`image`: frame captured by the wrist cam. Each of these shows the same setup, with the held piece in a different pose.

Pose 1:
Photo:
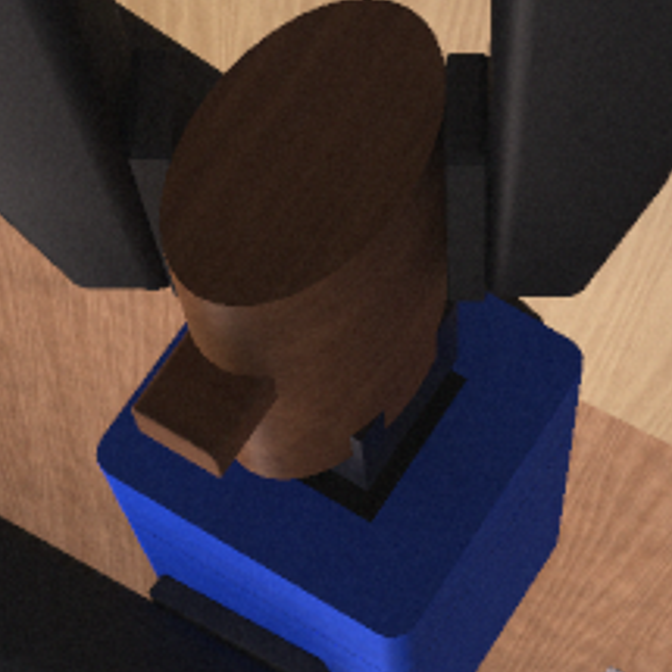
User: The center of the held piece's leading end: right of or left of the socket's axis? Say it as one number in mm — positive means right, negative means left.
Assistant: 0.2
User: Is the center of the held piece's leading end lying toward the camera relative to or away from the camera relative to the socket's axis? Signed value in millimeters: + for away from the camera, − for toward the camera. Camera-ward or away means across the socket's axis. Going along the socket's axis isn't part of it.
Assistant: 0.2
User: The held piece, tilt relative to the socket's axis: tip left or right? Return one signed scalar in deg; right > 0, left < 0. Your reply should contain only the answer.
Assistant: 0
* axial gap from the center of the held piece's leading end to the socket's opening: 0.2 mm

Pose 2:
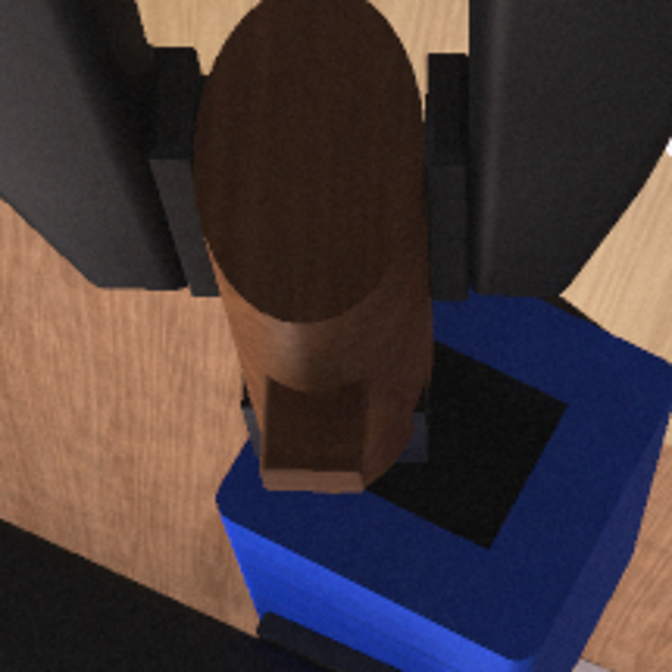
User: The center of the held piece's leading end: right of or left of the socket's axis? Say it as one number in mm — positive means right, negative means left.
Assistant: -6.7
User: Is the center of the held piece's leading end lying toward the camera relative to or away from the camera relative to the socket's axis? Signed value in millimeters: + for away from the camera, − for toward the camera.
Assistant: 1.6
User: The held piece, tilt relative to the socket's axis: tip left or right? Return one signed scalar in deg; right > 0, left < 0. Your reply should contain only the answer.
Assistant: 0
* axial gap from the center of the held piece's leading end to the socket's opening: 3.7 mm
